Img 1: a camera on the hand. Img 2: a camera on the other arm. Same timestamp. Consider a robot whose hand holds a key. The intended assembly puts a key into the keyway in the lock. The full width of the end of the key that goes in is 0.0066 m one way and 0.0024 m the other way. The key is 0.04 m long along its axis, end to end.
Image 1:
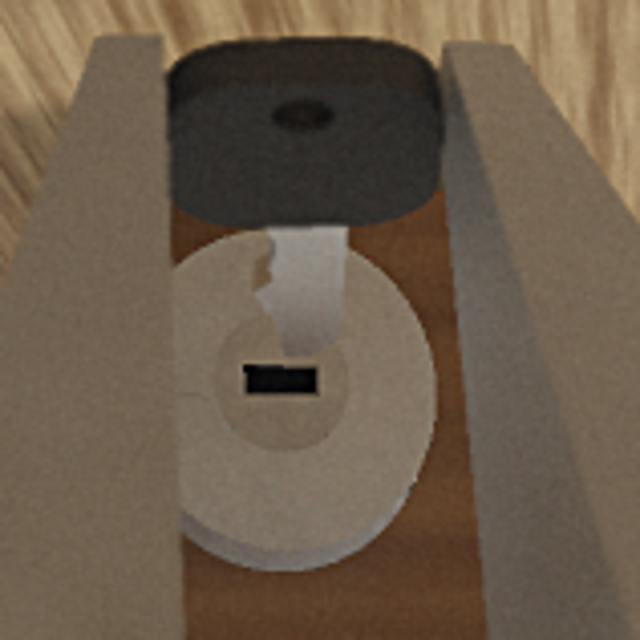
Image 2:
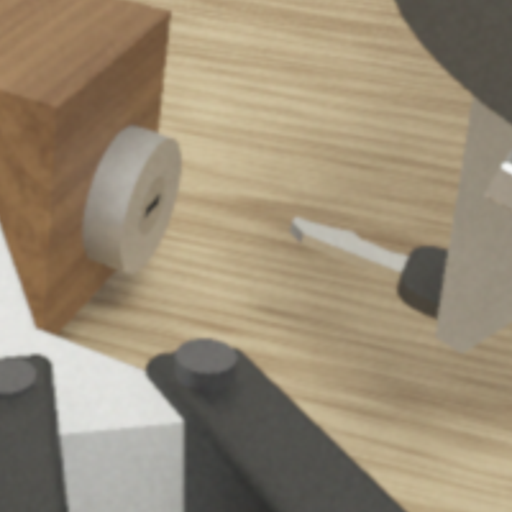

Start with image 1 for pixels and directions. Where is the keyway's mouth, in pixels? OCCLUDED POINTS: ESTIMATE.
(281, 380)
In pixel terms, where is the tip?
(295, 341)
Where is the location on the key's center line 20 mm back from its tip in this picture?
(298, 215)
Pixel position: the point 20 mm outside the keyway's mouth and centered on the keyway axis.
(295, 306)
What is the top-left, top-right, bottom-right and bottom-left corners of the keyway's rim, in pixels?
(243, 365), (317, 365), (319, 395), (244, 395)
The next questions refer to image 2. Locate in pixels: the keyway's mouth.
(152, 205)
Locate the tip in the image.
(292, 224)
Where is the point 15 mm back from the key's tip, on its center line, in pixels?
(369, 254)
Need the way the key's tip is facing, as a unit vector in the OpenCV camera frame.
[-0.86, -0.34, 0.37]
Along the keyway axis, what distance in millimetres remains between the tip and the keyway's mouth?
28.3 mm
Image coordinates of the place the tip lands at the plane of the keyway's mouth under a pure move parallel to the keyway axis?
(156, 180)
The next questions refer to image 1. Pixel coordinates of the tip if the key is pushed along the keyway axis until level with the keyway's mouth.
(275, 443)
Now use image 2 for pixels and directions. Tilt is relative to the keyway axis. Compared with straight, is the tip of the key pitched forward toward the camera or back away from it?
The tip is pitched forward toward the camera.
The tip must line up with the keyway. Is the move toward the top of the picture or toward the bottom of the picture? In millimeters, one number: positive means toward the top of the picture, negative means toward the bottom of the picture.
-5.0
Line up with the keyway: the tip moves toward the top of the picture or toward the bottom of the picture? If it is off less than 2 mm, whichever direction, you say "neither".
Down
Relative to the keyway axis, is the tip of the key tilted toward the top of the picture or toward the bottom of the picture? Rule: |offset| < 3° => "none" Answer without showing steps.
Up
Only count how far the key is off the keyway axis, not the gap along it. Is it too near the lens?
Yes
